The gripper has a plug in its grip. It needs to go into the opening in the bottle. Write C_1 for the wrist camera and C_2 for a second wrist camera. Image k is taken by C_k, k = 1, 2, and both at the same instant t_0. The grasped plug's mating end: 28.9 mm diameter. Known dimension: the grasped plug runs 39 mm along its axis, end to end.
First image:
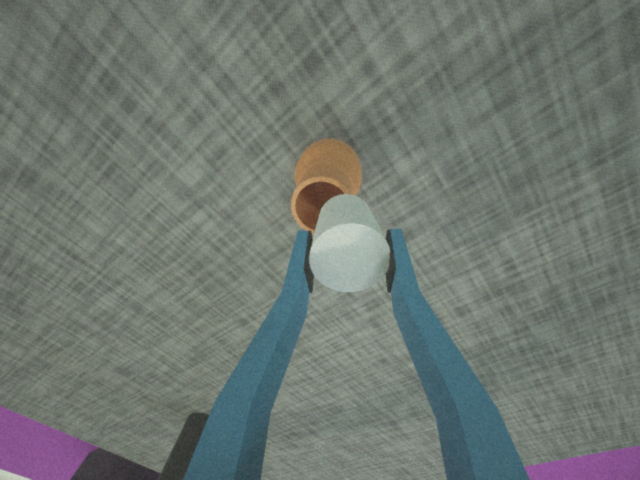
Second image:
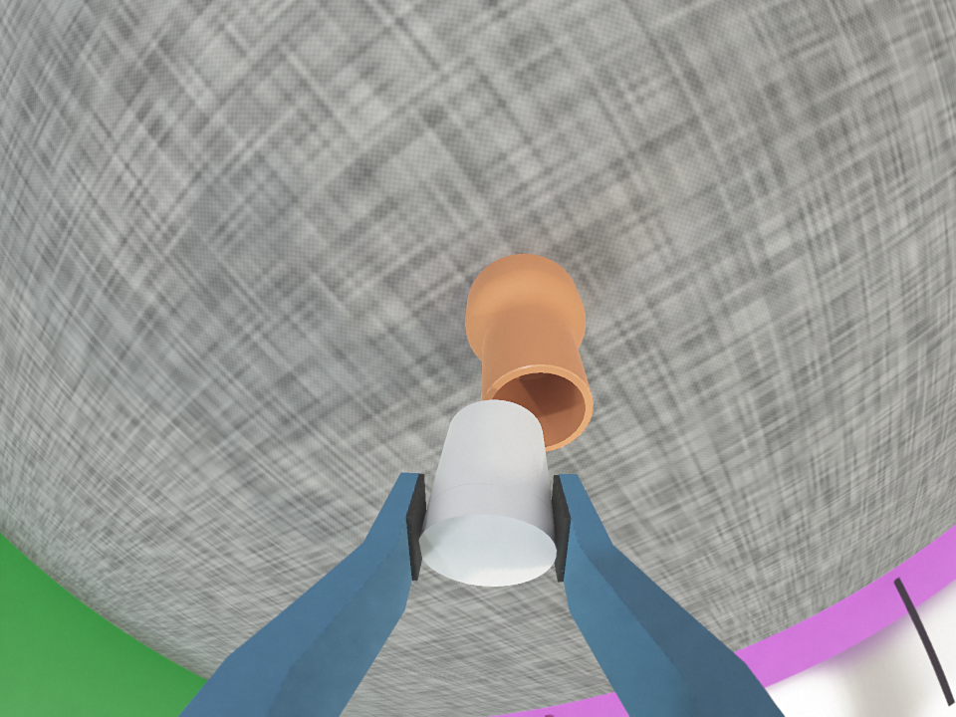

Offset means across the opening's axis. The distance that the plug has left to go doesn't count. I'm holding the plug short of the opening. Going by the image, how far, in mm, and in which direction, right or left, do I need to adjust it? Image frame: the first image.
13 mm, left
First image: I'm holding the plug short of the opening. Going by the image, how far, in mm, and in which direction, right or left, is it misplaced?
13 mm, right
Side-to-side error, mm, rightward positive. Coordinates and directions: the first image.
13 mm
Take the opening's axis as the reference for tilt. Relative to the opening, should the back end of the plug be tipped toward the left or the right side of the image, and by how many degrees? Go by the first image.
Toward the left side, 3 degrees
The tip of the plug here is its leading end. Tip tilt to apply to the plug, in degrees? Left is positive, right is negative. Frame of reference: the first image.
-3°
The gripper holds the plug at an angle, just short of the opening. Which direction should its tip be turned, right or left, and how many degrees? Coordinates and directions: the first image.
Right, 3 degrees
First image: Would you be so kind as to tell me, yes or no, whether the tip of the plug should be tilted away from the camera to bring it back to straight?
No
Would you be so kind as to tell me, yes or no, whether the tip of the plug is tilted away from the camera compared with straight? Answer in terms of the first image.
Yes
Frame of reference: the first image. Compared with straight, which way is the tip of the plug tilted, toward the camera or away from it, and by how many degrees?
Away from the camera, 2°
